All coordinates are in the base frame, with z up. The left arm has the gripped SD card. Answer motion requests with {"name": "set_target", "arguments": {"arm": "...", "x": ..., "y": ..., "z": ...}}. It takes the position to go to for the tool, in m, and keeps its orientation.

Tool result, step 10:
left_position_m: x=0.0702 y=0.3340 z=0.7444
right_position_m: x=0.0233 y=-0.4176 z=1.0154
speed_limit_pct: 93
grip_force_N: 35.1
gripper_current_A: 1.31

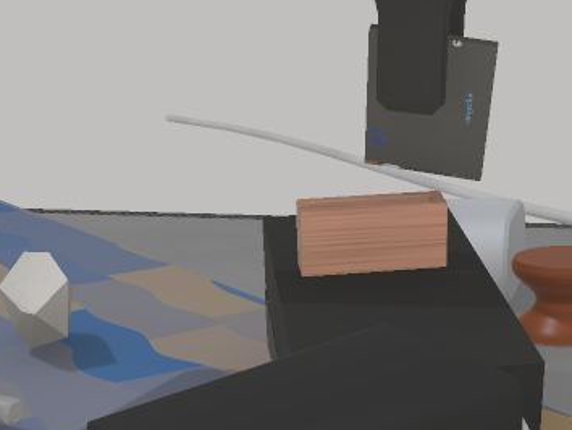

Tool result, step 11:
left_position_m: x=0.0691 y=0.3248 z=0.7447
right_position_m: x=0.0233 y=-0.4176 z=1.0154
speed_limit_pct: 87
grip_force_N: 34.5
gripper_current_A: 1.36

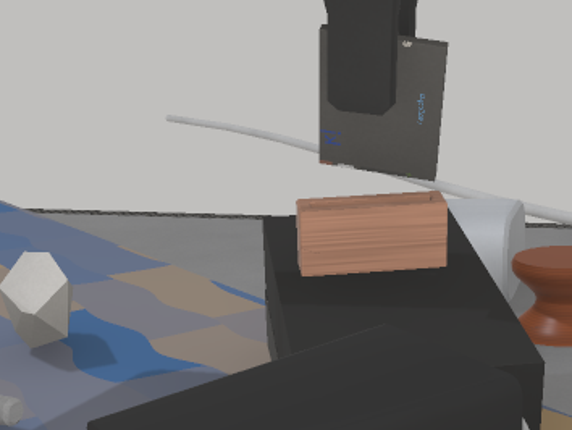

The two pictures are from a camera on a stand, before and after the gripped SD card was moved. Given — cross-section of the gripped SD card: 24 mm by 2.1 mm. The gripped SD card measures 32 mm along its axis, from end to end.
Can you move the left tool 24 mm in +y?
{"name": "set_target", "arguments": {"arm": "left", "x": 0.0691, "y": 0.3488, "z": 0.7447}}
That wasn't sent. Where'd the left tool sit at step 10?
x=0.0702 y=0.3340 z=0.7444
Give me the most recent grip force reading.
34.5 N
